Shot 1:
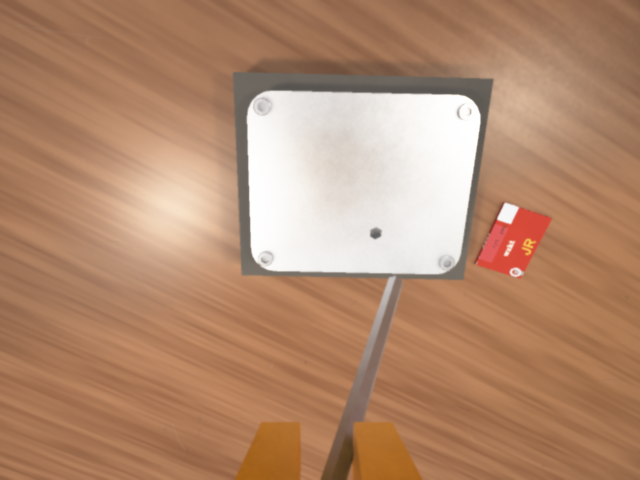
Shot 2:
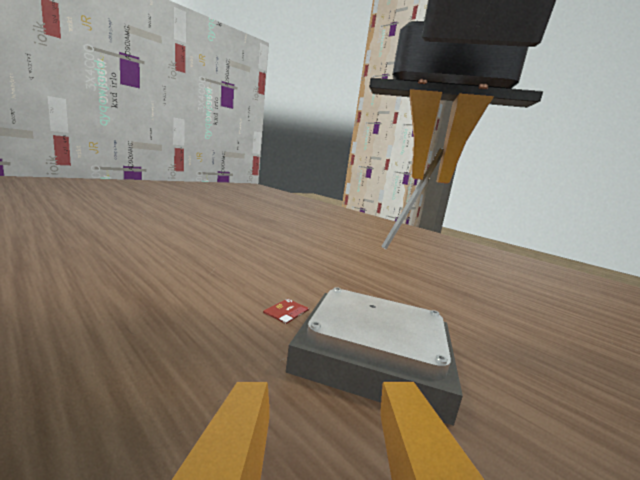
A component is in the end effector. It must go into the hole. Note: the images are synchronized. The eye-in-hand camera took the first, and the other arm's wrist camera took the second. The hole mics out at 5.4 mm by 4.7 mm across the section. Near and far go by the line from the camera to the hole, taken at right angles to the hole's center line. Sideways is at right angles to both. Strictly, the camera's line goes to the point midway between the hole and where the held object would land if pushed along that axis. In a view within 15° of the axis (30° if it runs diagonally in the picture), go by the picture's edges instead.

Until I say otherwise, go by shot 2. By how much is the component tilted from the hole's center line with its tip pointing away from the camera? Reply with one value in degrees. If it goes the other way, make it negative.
-13
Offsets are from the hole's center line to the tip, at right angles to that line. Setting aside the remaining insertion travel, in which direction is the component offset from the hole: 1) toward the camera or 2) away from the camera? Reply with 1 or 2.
2
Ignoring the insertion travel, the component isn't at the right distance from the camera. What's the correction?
Bring it closer to the camera.
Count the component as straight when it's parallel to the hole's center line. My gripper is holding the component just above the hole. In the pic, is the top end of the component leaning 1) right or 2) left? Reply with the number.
1
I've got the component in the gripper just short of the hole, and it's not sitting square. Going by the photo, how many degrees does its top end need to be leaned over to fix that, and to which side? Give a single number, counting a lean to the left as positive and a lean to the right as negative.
20°
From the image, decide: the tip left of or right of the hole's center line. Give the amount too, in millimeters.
left, 0.1 mm
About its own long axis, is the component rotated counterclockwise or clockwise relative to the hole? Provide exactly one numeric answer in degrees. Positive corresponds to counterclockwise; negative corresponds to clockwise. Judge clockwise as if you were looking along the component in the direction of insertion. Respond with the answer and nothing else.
1
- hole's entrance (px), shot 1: [375, 233]
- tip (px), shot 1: [395, 281]
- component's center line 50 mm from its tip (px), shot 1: [349, 430]
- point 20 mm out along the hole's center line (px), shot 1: [383, 250]
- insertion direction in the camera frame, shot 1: [0.00, -0.32, 0.95]
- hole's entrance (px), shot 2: [372, 306]
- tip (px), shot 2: [383, 248]
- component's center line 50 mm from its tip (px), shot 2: [421, 184]
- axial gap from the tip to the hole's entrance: 44.5 mm
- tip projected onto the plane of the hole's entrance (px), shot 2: [372, 306]
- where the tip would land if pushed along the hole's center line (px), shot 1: [375, 234]
